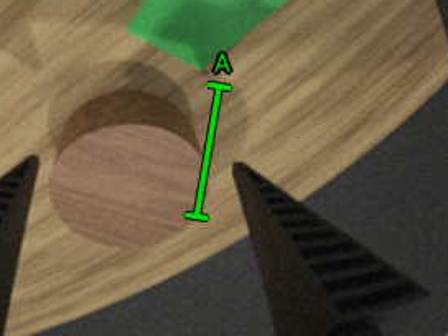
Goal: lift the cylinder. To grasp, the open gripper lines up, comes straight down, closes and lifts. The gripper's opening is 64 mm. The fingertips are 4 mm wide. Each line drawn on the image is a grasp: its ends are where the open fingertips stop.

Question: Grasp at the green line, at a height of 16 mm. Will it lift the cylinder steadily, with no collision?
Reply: No
